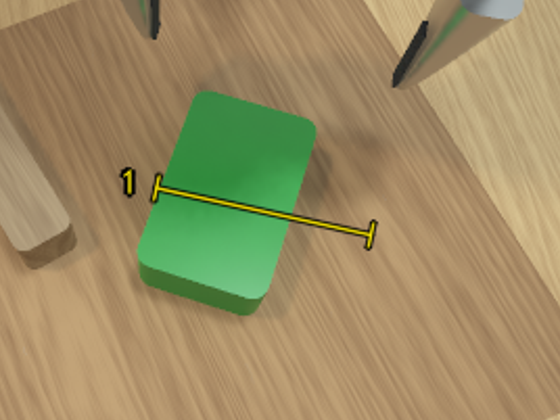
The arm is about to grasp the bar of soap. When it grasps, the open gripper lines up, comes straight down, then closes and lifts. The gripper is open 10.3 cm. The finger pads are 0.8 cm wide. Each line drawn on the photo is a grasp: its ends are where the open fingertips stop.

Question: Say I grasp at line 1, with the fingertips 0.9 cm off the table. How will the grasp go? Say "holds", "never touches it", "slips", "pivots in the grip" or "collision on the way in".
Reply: holds
